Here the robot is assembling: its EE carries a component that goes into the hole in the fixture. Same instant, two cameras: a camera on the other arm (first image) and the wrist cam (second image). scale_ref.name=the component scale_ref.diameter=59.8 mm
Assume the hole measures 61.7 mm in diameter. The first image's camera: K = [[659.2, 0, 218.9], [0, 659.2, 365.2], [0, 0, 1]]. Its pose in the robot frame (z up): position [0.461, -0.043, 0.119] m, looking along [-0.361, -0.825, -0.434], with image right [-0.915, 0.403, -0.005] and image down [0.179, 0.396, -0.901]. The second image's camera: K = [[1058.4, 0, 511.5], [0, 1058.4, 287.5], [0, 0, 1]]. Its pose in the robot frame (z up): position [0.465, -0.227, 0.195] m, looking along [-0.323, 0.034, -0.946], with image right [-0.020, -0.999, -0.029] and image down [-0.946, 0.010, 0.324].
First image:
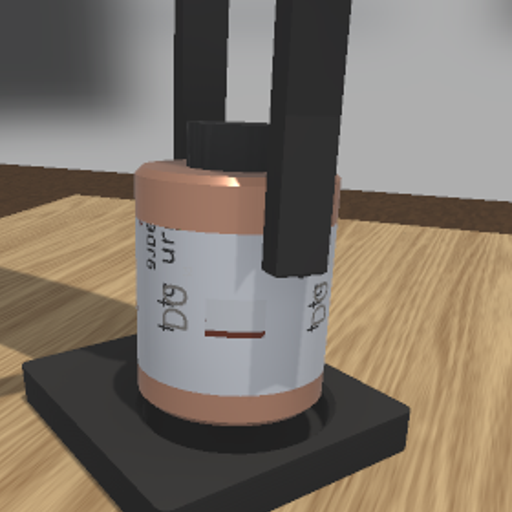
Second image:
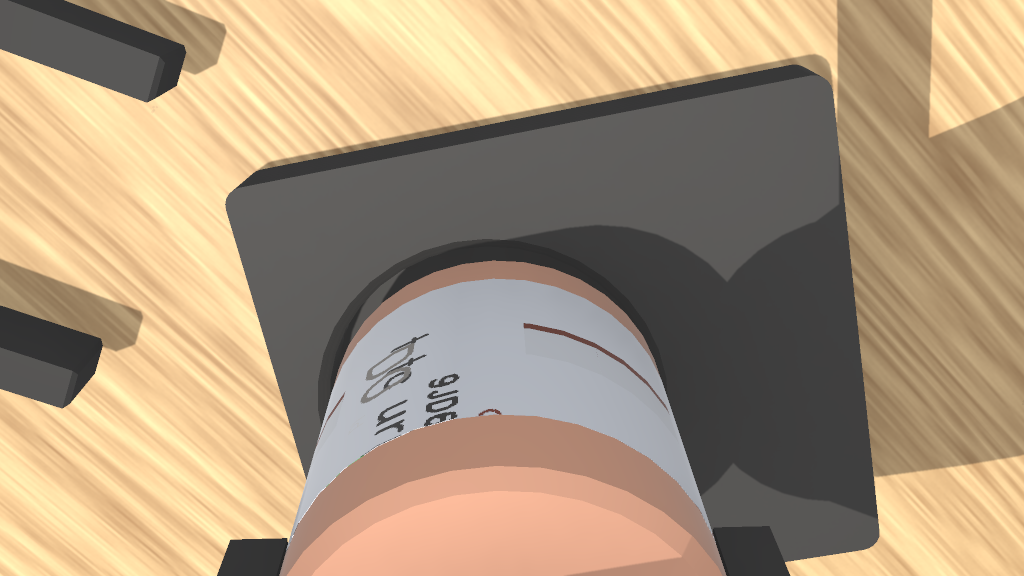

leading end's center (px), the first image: [229, 387]
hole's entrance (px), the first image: [235, 399]
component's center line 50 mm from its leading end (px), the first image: [235, 235]
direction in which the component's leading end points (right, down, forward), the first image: [-0.03, 0.93, 0.37]
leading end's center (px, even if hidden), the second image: [498, 409]
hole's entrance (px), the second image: [492, 407]
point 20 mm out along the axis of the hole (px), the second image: [486, 458]
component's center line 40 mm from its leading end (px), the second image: [501, 539]
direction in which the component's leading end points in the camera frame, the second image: [-0.02, -0.38, 0.93]
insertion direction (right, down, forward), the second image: [0.03, -0.32, 0.95]
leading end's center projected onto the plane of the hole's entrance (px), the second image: [499, 400]
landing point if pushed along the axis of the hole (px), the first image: [229, 398]

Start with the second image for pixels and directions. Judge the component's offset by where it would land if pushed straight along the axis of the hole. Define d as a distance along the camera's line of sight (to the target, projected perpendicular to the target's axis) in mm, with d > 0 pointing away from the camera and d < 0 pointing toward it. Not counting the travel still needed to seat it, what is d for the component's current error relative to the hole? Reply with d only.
-1.6

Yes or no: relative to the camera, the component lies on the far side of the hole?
No

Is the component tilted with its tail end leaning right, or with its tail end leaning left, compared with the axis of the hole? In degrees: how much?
right, 3°

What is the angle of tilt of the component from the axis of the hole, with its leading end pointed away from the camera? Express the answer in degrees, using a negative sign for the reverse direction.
-3

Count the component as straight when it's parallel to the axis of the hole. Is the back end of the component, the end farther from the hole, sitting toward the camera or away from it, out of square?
Away from it
